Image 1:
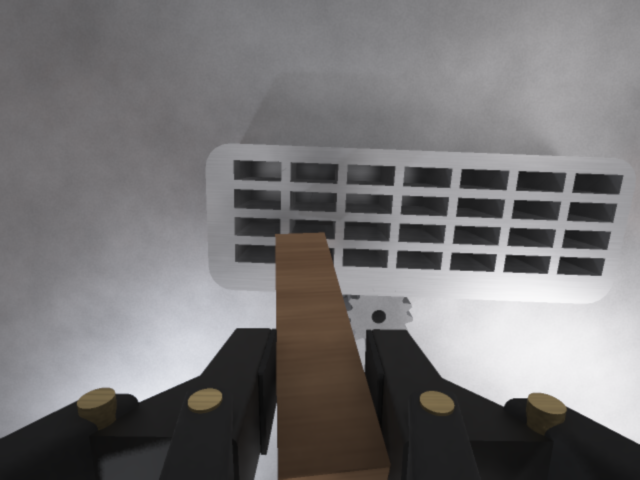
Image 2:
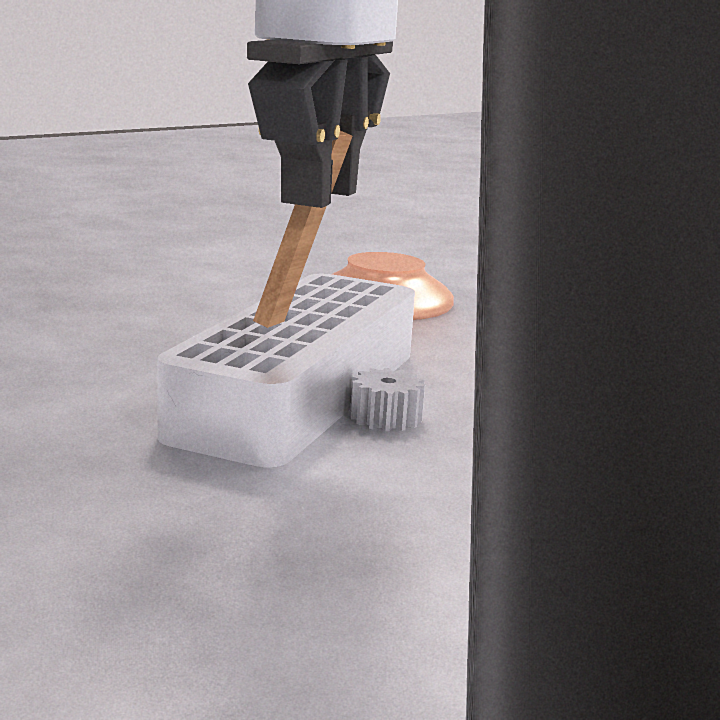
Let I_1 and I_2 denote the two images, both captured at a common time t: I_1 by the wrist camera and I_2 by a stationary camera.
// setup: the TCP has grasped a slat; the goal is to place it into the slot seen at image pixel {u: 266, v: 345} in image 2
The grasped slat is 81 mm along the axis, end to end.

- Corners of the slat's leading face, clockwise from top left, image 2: (252, 321), (269, 315), (284, 322), (267, 328)
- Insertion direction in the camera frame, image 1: [0.01, -0.21, 0.98]
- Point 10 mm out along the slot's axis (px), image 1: (311, 234)
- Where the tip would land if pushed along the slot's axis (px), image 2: (267, 349)
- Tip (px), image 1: (300, 241)
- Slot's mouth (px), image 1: (312, 229)
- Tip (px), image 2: (268, 321)
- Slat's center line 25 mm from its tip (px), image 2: (289, 264)
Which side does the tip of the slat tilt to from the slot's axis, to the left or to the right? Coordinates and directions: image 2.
Left
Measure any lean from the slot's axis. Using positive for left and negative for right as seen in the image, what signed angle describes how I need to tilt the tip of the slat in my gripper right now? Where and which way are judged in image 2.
-17°
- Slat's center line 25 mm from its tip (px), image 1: (305, 281)
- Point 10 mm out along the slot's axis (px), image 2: (267, 322)
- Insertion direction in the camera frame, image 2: [-0.06, 0.94, 0.33]
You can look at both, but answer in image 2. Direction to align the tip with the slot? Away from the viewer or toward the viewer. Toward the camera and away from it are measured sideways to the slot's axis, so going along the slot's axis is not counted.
Away
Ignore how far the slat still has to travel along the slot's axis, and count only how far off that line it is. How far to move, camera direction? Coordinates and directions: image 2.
4.6 mm away from the camera.
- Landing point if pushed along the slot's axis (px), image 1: (301, 235)
